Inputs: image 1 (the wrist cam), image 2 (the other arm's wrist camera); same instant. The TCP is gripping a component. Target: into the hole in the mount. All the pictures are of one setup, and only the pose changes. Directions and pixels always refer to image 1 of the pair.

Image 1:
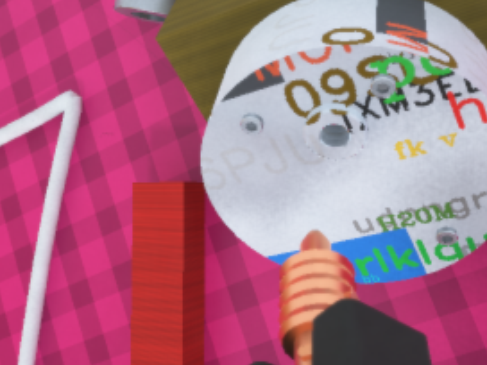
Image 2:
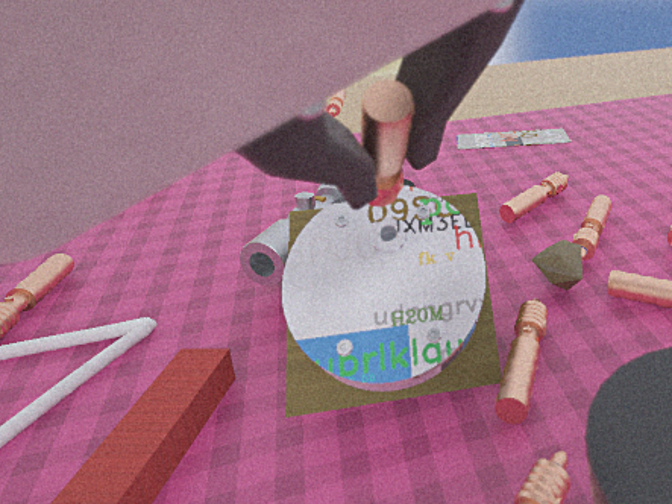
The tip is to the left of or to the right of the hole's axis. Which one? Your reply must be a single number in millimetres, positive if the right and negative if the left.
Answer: -1.5
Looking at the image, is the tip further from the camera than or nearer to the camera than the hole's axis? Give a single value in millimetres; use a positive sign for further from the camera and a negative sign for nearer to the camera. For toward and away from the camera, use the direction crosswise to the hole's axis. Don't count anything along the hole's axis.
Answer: -0.9
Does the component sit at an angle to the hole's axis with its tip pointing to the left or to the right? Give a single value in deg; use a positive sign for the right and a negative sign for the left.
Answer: -7
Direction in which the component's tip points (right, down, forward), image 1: [0.03, -0.61, 0.79]

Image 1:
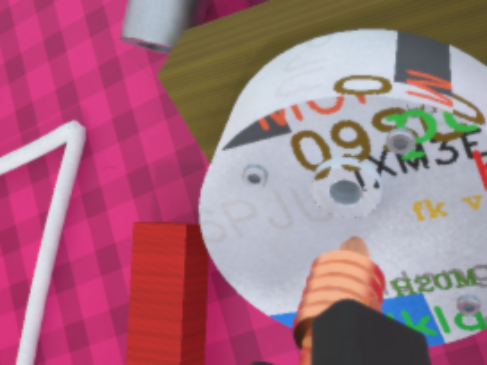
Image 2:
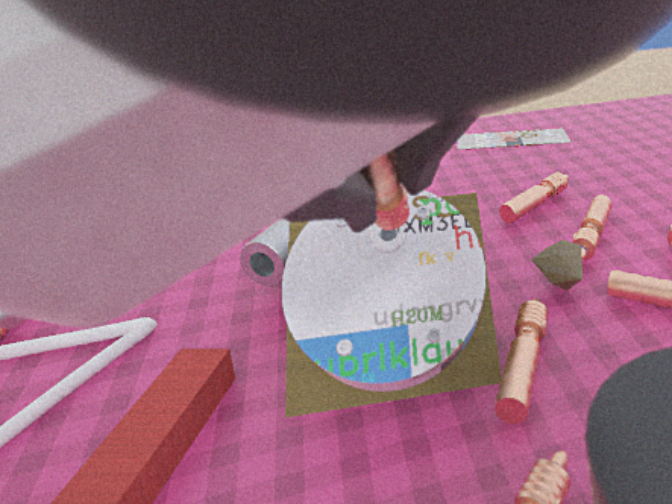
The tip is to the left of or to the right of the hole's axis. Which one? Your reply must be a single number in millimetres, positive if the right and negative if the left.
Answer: 2.8
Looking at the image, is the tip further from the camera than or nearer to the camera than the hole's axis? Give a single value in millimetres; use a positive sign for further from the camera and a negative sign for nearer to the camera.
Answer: -0.2
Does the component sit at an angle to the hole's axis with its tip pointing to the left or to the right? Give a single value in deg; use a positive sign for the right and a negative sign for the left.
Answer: 5
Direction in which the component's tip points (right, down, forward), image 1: [0.28, -0.54, 0.80]

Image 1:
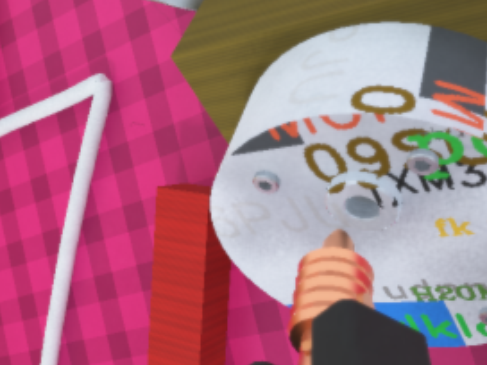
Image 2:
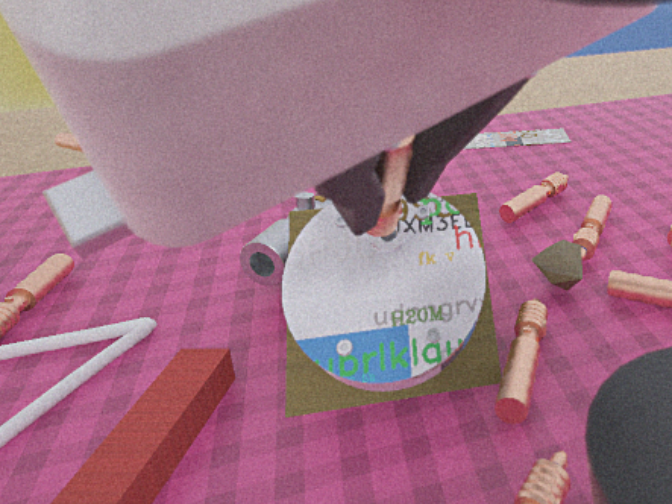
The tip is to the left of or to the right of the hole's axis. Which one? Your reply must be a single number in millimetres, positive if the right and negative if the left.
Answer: -2.4
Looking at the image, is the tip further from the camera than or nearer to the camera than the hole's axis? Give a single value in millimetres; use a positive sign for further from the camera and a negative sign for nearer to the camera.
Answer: 2.1
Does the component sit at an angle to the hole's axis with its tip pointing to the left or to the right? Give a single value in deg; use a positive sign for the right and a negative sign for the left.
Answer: -5
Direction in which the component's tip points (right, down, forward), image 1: [0.17, -0.59, 0.79]

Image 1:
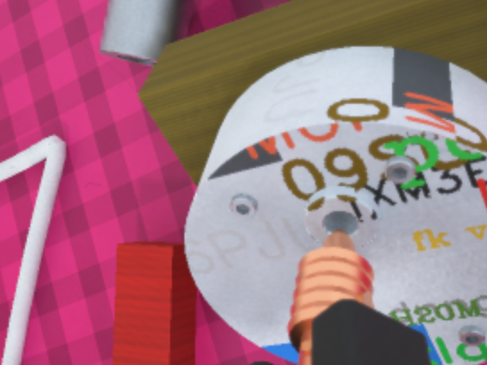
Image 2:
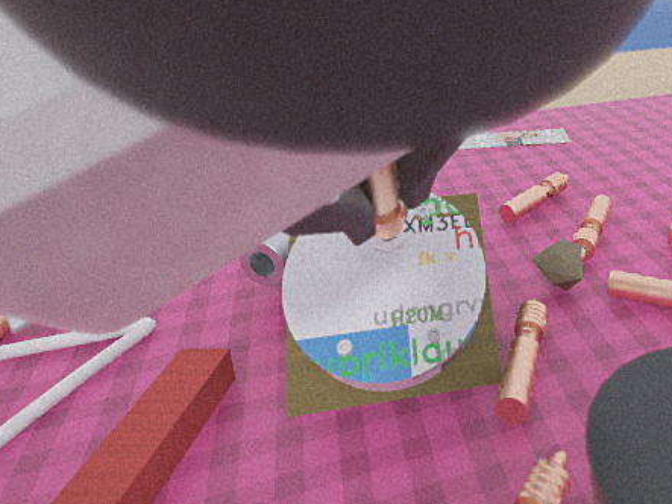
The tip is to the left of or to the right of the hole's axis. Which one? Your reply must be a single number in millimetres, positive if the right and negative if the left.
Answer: 0.0
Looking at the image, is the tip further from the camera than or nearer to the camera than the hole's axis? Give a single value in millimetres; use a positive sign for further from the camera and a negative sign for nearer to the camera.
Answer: 0.0
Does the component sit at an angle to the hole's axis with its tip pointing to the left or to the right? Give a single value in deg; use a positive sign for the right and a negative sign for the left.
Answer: 0
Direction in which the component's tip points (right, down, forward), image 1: [0.17, -0.59, 0.79]
